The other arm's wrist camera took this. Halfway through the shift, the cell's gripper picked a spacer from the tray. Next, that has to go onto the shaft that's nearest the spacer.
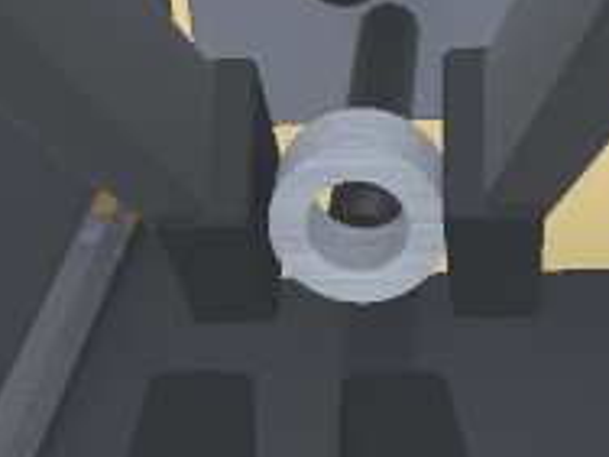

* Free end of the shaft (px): (363, 232)
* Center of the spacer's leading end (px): (363, 185)
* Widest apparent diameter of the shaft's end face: 42 px
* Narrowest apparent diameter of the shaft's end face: 36 px
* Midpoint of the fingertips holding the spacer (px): (366, 242)
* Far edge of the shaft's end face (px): (360, 250)
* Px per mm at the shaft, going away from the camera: 7.3
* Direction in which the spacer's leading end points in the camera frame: [0.10, -0.58, 0.81]
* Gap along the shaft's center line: 1.5 mm
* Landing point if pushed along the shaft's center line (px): (364, 178)
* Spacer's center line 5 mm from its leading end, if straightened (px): (360, 207)
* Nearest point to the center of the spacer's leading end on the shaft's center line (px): (362, 238)

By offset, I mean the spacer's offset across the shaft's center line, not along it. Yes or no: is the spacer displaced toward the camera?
Yes

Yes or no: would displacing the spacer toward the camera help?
No

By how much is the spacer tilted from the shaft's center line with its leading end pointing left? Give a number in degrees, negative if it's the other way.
0.0
